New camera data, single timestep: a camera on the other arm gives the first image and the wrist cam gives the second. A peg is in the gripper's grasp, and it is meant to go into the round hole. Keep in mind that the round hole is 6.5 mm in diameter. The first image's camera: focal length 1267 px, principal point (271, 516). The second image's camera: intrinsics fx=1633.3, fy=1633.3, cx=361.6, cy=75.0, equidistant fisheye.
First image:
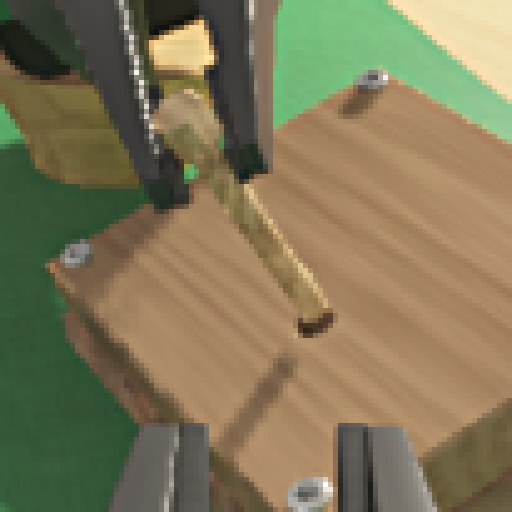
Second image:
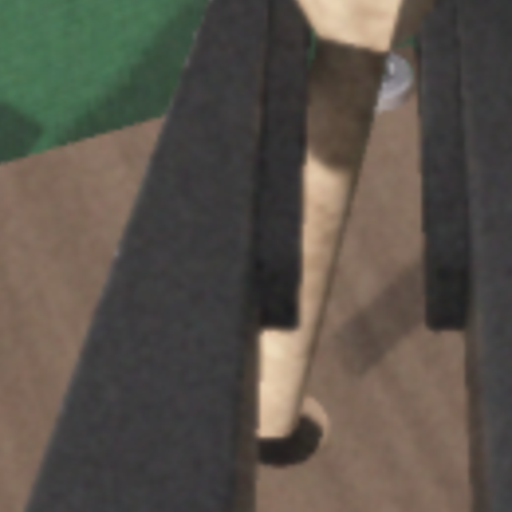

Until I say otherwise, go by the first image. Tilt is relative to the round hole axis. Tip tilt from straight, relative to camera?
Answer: 5° away from the camera.
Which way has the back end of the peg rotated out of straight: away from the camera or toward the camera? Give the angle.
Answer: Toward the camera, 5°
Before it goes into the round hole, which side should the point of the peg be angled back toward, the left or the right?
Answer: It should be angled back toward the left.
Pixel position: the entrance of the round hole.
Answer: (313, 321)
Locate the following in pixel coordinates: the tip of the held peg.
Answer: (314, 309)
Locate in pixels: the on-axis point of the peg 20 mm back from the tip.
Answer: (258, 230)
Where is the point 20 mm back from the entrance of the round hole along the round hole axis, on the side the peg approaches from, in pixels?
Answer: (282, 225)
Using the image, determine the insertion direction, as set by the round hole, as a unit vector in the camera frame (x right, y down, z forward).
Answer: [0.27, 0.63, 0.73]
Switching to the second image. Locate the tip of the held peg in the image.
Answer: (269, 414)
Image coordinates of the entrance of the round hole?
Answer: (281, 428)
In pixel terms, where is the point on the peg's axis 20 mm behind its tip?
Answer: (311, 230)
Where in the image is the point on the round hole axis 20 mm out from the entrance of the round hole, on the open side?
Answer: (259, 262)
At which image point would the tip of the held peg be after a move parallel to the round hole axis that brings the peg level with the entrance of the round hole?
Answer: (271, 430)
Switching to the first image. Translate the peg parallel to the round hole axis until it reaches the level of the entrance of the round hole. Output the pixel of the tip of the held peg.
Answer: (317, 319)
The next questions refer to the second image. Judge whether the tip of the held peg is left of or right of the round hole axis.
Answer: Left
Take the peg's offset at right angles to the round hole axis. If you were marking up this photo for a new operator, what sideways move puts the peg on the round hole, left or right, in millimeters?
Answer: Right, 0.8 mm
